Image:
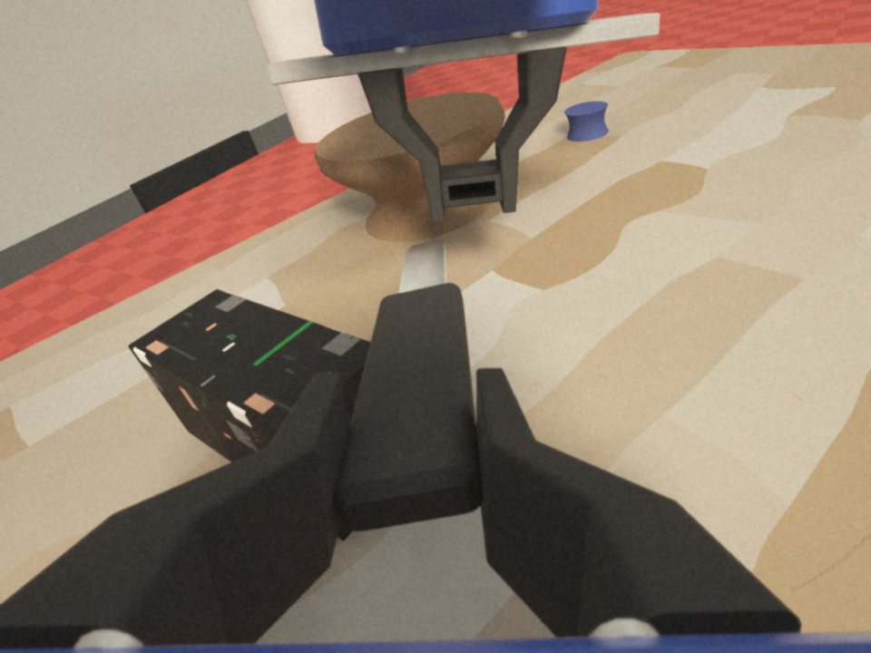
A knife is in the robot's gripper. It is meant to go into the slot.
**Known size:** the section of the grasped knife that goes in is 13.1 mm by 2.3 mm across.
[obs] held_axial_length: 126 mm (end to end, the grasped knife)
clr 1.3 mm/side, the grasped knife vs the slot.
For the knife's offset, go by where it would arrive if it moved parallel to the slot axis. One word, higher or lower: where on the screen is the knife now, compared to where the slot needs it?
lower

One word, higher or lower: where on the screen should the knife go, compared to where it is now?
higher

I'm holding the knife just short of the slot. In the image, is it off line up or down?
down

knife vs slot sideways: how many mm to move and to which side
15.7 mm, right

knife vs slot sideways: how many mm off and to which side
15.7 mm, left

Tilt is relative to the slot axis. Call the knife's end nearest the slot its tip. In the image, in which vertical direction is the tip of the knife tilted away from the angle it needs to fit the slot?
Up

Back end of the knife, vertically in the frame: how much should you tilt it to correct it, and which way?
5.0°, up

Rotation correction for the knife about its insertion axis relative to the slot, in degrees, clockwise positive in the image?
+6.6

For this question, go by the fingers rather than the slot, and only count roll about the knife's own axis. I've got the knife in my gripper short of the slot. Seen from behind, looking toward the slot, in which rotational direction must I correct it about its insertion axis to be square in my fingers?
Clockwise
